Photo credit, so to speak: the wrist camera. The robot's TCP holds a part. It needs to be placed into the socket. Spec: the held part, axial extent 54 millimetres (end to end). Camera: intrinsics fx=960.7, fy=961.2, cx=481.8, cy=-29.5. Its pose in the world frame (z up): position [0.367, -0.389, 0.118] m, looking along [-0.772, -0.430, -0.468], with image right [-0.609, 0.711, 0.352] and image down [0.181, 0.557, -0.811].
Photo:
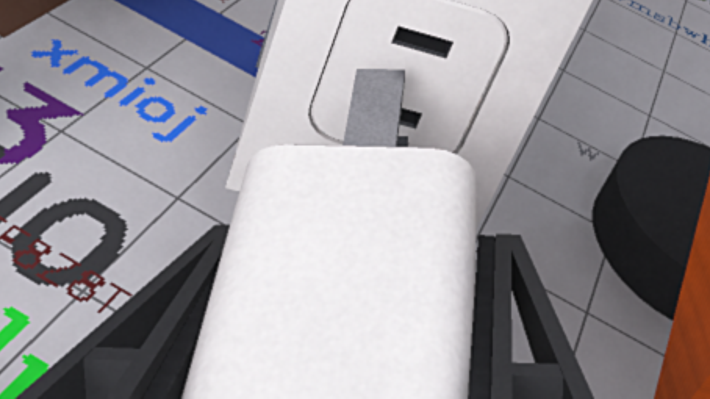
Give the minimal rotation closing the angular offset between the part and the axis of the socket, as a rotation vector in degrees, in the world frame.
[5, -6, 0]
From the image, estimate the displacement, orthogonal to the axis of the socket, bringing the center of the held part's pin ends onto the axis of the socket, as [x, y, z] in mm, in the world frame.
[-1.2, 1.3, 4.4]
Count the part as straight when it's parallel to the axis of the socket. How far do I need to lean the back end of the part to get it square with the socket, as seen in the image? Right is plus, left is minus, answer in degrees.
2°
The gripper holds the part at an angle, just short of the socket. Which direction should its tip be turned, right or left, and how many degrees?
Left, 2 degrees
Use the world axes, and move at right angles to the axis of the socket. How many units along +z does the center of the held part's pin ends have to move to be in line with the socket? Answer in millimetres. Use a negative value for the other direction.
4
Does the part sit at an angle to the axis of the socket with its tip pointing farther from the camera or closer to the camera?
Closer
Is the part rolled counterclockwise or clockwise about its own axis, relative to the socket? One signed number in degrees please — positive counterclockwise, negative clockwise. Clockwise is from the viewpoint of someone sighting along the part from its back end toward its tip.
20
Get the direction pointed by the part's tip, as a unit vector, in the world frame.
[-0.73, -0.66, 0.14]
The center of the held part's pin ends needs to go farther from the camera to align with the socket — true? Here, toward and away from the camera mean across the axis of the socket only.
No
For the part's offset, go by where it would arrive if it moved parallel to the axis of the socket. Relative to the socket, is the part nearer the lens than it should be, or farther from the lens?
Farther
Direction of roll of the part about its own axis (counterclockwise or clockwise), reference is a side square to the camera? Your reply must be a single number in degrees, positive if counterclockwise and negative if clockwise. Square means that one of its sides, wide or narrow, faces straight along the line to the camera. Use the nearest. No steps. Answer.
9
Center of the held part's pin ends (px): (383, 105)
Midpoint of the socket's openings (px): (407, 79)
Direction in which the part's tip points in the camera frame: [0.02, -0.61, 0.79]
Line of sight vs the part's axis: 46°
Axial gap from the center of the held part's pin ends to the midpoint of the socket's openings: 1 mm
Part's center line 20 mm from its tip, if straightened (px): (374, 212)
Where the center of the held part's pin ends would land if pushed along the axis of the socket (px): (384, 100)
